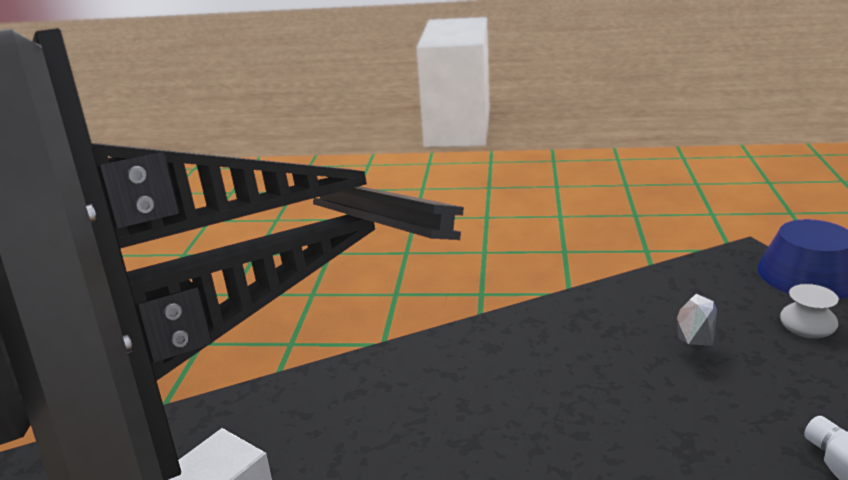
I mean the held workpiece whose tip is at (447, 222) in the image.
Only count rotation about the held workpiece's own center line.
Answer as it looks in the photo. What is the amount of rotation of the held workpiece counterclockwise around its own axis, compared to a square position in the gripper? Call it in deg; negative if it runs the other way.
-18

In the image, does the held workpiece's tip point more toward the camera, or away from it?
Toward

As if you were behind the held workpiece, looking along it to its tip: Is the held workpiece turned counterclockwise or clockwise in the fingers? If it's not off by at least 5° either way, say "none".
Counterclockwise

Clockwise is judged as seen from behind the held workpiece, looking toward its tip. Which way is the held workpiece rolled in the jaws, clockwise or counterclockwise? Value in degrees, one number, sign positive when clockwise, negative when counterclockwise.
-18

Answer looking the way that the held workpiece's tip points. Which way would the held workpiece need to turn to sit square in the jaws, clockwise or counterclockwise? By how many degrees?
Clockwise, 18°
